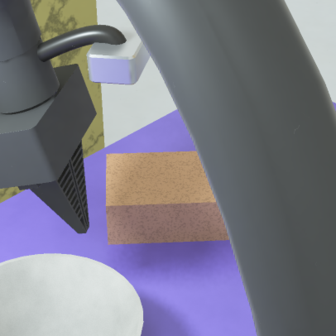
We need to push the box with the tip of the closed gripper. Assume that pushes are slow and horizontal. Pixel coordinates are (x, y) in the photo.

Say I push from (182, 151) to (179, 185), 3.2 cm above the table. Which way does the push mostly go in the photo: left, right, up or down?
down

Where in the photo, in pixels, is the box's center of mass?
(179, 195)

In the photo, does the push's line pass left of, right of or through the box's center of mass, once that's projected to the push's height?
Through it

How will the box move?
It slides along with almost no turn.
